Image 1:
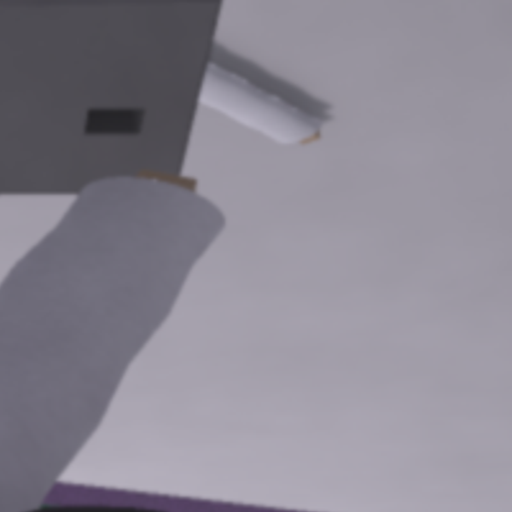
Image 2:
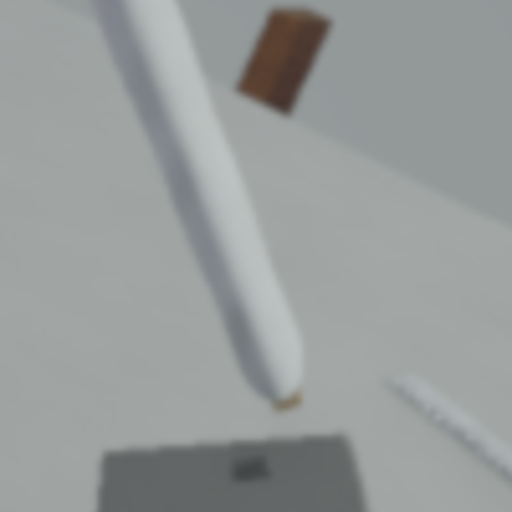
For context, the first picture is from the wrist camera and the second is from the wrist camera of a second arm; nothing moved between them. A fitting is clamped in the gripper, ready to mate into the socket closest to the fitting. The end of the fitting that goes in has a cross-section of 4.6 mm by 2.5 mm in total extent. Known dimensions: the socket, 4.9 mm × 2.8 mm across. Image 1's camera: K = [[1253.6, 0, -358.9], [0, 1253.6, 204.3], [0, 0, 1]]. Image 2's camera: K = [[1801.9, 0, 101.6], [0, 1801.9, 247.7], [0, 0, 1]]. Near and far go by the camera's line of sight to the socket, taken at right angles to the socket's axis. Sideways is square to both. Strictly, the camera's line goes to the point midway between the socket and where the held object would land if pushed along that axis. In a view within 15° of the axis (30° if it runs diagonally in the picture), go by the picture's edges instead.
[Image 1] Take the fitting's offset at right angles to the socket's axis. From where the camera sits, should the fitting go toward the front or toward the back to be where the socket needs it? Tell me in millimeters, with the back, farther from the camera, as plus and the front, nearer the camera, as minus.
-4.7 mm
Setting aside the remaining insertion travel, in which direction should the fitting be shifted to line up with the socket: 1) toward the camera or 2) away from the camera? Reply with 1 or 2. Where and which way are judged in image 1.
1
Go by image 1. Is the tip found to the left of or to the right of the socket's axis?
right
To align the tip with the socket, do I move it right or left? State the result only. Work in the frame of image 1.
left
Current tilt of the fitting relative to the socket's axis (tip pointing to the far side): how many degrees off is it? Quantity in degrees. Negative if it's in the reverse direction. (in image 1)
25
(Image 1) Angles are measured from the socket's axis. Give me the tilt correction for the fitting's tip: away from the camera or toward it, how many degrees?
Toward the camera, 25°
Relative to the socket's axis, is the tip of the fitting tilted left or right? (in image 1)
right
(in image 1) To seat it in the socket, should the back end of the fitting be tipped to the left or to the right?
right
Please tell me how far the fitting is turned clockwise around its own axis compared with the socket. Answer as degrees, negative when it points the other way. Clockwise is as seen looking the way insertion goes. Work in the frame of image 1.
-4
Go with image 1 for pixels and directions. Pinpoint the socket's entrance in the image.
(114, 121)
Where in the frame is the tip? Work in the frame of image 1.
(168, 186)
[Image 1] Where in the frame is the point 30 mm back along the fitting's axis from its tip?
(51, 338)
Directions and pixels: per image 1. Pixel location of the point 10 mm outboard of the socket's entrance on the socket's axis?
(138, 190)
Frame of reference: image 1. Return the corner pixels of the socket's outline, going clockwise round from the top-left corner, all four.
(88, 108), (145, 108), (140, 133), (83, 134)
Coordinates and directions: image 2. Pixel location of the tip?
(283, 389)
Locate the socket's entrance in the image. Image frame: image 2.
(250, 468)
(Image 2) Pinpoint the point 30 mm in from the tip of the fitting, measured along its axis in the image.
(182, 128)
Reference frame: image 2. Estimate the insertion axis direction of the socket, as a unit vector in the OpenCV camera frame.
[0.09, 0.96, 0.25]
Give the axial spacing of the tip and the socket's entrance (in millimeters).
5.2 mm
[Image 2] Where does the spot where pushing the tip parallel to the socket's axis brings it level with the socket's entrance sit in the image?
(287, 447)
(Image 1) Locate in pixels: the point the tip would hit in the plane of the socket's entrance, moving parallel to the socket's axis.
(154, 151)
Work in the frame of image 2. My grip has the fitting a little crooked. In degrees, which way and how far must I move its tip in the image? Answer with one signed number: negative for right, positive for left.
12°
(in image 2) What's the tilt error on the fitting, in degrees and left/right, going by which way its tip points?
12° right
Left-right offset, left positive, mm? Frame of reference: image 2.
-3.2 mm
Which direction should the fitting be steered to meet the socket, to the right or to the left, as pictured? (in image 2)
It should be steered to the left.
